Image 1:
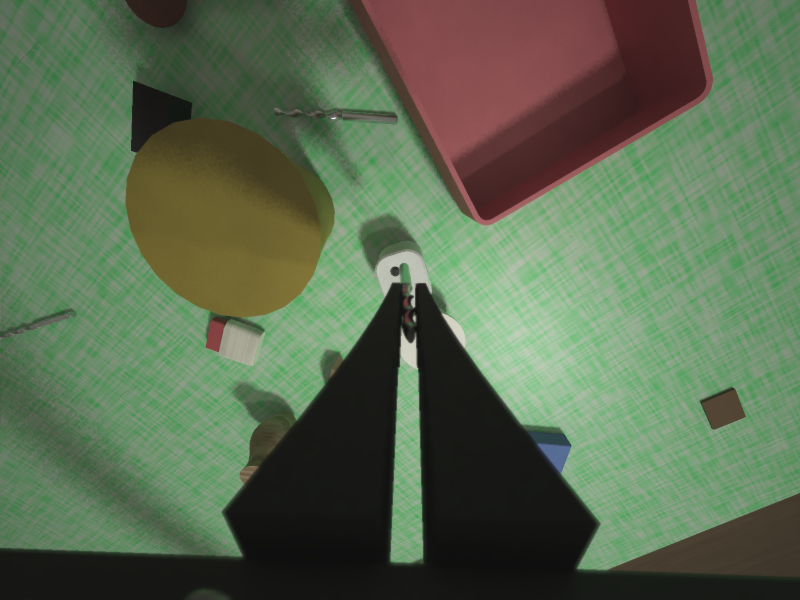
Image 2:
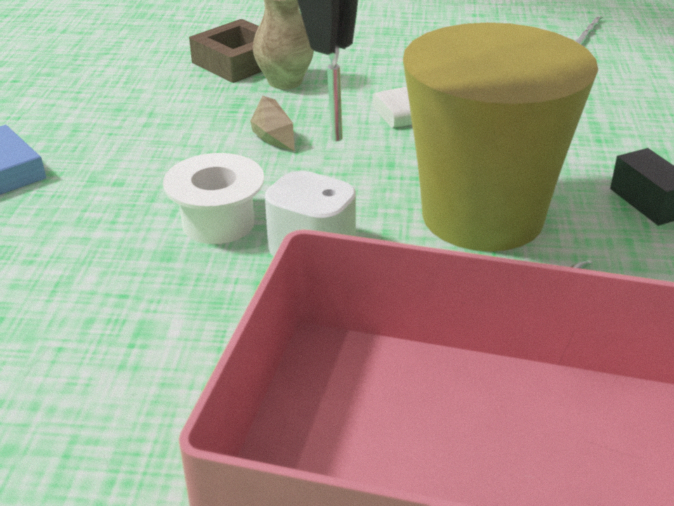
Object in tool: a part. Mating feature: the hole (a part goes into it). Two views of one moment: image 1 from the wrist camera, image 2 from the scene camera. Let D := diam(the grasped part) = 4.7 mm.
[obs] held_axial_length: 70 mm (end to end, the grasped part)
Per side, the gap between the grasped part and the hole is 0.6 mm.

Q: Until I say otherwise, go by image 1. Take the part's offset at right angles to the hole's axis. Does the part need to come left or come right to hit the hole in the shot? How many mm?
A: Left, 6 mm
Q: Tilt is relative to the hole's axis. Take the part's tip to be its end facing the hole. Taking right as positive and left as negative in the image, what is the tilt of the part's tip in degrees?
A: -2.5°
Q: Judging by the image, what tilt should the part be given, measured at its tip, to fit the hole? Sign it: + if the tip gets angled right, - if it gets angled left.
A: 2.5°
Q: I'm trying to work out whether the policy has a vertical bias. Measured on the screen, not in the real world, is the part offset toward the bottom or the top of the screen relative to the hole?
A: Top
